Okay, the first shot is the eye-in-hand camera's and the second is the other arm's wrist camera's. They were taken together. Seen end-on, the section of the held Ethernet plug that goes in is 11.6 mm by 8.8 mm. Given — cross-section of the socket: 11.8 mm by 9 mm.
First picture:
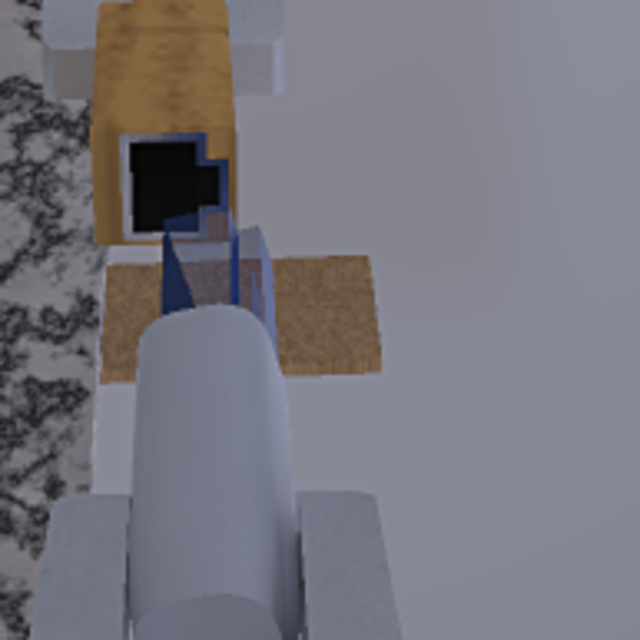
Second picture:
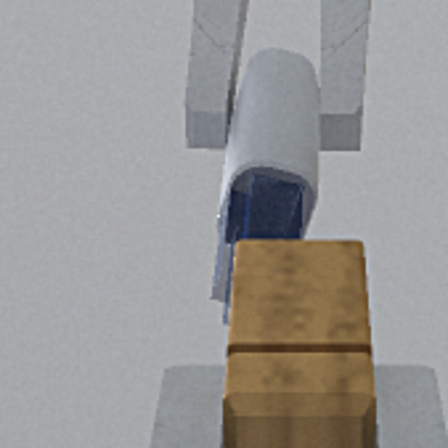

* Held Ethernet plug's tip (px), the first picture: x=212, y=255
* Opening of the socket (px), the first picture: x=164, y=187
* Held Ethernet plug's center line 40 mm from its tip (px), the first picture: x=215, y=610
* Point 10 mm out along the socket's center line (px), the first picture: x=164, y=257
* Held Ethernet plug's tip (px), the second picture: x=260, y=295
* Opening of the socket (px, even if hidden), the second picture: x=299, y=294
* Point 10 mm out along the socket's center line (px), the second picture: x=299, y=238
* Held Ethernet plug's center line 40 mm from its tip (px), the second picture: x=275, y=103
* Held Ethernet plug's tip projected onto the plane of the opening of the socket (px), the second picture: x=259, y=326
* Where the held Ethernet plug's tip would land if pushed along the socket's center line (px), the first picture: x=210, y=219
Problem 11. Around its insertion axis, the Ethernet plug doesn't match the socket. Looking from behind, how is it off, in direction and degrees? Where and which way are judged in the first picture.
Counter-clockwise by 15°
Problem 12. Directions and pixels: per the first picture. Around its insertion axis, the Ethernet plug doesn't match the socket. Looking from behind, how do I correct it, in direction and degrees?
Clockwise by 15°
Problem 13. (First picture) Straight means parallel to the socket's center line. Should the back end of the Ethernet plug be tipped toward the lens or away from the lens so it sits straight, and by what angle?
Away from the lens, 2°
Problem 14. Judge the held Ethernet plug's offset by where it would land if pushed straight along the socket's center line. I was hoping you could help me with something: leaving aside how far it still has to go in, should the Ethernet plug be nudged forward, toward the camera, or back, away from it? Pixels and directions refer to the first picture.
forward
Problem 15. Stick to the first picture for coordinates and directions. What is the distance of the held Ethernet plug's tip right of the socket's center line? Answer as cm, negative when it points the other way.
0.46
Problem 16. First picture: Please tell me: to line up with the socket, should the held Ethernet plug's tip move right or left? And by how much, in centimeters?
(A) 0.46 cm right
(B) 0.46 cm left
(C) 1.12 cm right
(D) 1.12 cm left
B
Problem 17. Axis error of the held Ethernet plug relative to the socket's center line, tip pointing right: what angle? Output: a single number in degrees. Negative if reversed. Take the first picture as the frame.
1
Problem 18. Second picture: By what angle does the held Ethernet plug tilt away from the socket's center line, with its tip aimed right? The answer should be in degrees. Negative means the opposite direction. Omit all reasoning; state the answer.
-1
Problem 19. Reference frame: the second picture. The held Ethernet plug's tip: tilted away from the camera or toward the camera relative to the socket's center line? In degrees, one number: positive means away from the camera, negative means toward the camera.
2
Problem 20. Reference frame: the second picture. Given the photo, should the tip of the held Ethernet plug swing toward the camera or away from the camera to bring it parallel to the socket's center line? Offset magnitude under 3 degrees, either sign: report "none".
none
